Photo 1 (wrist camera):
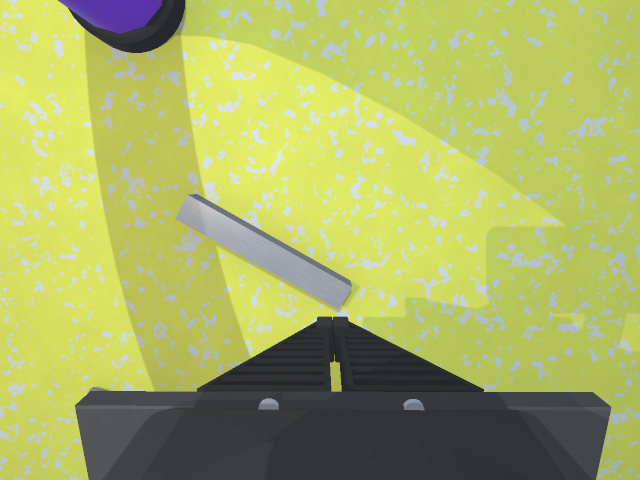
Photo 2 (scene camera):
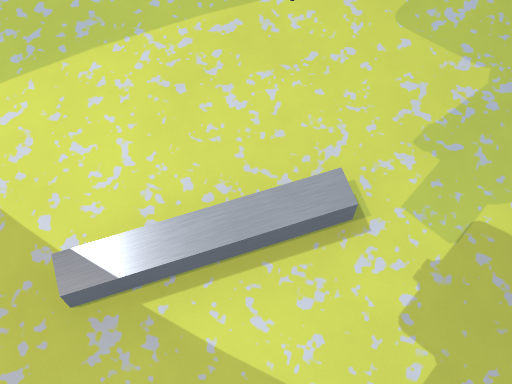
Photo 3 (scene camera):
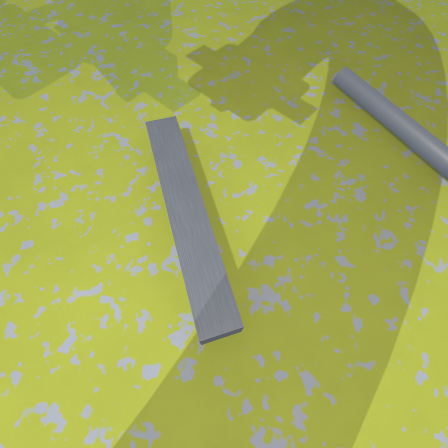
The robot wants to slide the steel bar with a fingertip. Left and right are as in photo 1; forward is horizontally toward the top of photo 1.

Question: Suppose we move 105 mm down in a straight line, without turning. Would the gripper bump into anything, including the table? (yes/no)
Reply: no
